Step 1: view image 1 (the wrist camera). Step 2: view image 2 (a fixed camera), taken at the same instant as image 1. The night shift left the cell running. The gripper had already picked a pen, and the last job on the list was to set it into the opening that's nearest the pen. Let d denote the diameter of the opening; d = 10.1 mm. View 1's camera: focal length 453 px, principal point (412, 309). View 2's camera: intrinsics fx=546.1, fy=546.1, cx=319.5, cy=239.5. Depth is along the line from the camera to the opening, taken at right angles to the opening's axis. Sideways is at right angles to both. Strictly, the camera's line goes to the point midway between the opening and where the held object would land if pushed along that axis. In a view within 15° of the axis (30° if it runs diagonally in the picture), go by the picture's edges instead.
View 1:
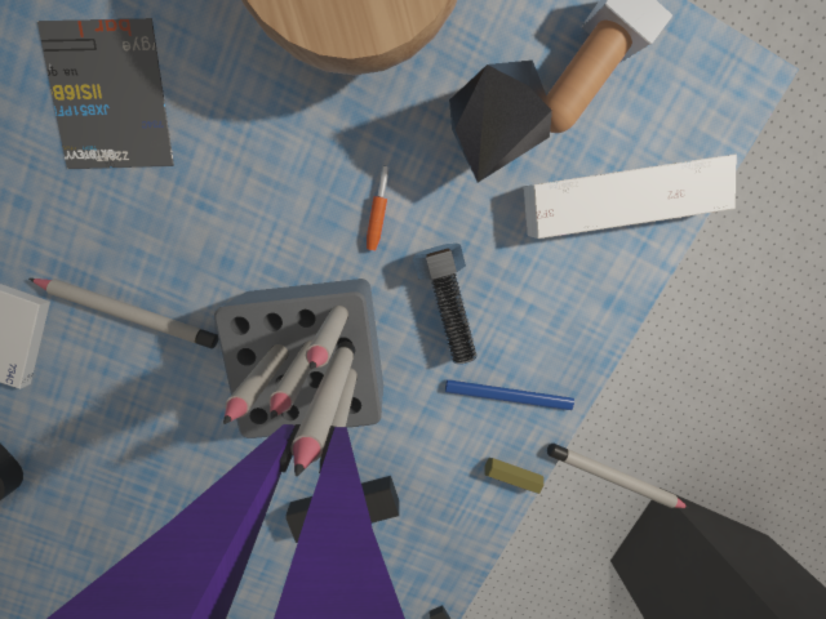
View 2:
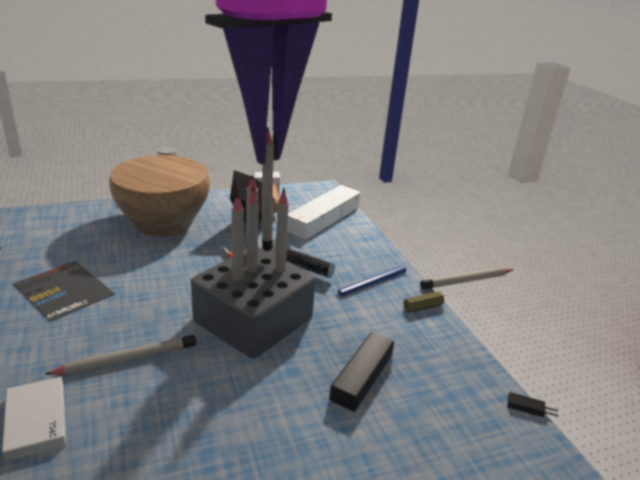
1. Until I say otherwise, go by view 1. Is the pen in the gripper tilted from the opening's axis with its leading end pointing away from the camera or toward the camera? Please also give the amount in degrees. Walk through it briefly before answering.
Leading end at (346, 349)
50 mm back along its center line: (331, 387)
If it were straight, that would be at (332, 389)
The difference has a component of 1.7 px toward the camera
At about 2.31 px/mm, that's 1.7 / 2.31 = 0.7 mm
Its tail end leans asin(0.7 / 50) = 1° that way, so its leading end points away from the camera
=> away, 1°
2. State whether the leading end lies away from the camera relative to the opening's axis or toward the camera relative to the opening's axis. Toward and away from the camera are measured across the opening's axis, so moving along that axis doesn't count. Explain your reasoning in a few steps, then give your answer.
View 1: leading end at (346, 349), opening at (343, 346)
View 2: leading end at (267, 249), opening at (265, 261)
Let g be the gap along the axis, d the offset away from view 1's camera, and s the offset to the right in view 1
s ≈ 2.0 mm
In view 1 it looks 1.2 mm out along the axis: 0.33 g + 0.94 d - 0.01 s = 1.2
In view 2 it looks 10.9 mm out along the axis: 0.84 g - 0.5 d + 0.19 s = 10.9
Solving: g = 11.0 mm, d = -2.6 mm
=> toward
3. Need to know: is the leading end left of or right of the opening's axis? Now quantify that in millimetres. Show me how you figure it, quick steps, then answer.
Leading end at (346, 349), opening at (343, 346)
Gap along the axis ≈ 10.9 mm
Pushed straight in, it lands at (348, 343)
Its miss has a component of 3.8 px right
Scale that way ≈ 1.88 px/mm
Offset = 3.8 / 1.88 = 2.0 mm
=> right, 2.0 mm
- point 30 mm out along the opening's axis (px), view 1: (336, 365)
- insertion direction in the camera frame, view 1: [-0.03, -0.23, 0.97]
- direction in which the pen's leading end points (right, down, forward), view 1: [-0.02, -0.22, 0.98]
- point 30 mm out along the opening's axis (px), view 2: (266, 232)
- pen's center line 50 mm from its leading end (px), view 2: (267, 198)
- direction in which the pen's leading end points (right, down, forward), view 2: [-0.05, 0.87, 0.49]
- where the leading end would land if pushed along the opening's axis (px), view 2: (266, 259)
